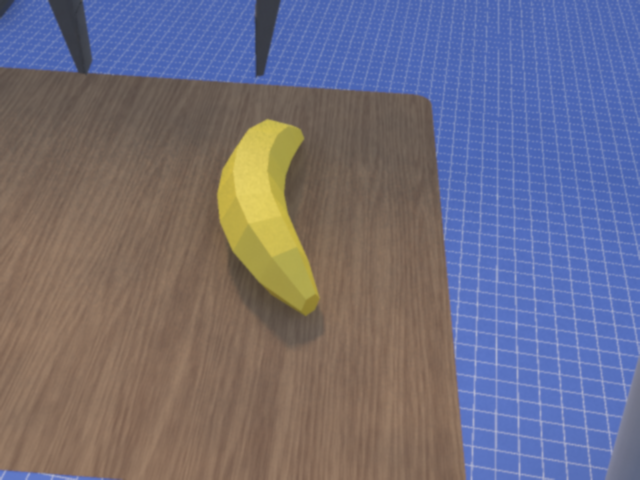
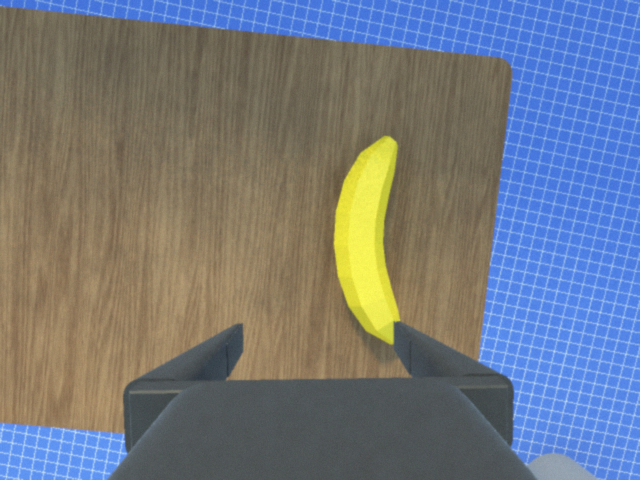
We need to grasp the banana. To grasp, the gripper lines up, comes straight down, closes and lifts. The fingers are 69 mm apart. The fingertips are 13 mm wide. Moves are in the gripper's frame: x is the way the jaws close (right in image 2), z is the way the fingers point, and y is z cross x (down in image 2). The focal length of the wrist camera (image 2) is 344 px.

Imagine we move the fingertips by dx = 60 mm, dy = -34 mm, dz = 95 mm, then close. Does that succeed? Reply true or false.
false
